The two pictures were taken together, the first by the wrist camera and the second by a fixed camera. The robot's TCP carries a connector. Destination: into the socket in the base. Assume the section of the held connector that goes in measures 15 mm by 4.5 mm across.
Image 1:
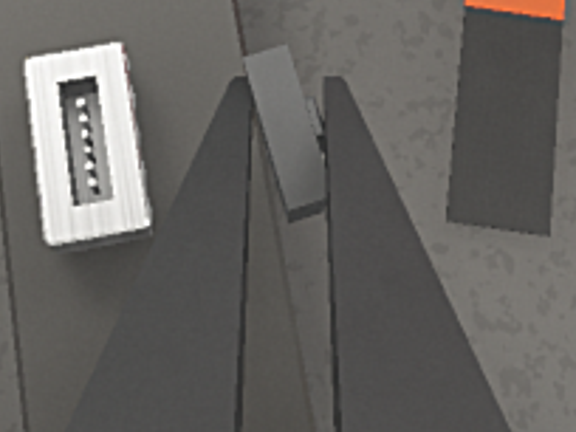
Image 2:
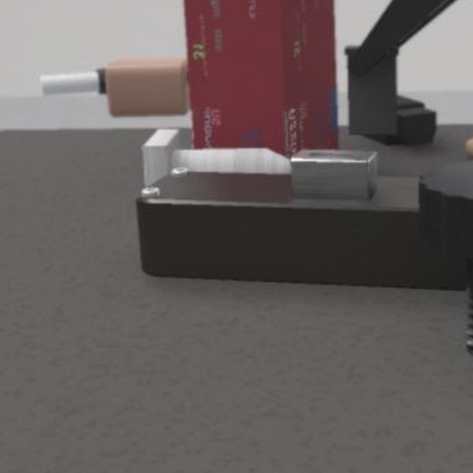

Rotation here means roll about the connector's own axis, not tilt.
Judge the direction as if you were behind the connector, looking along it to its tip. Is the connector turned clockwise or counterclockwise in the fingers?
counterclockwise

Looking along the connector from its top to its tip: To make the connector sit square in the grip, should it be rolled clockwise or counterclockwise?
clockwise
